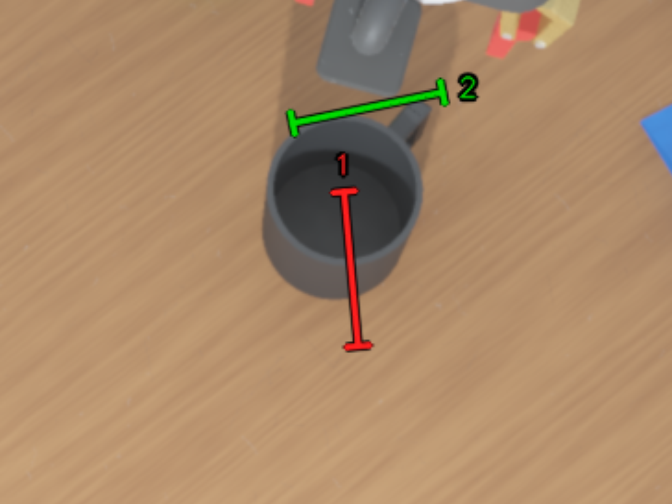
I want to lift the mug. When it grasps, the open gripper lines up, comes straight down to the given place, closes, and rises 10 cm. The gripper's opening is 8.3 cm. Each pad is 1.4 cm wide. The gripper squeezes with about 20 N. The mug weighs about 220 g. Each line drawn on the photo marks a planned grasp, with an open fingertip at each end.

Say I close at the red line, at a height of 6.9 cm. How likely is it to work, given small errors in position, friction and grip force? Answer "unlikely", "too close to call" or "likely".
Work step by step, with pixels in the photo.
Open fingertips: (344, 191) and (358, 346)
Way in: clear.
The fingers overlap it by 1.9 cm from their tips.
Width at the pads: 0.3 cm
Once gripped, the pads press on it head-on.
Weight: about 220 g
Center of mass: (345, 205), 4.3 cm horizontally from the middle of where it's gripped
The pads can hold that.
Answer: likely
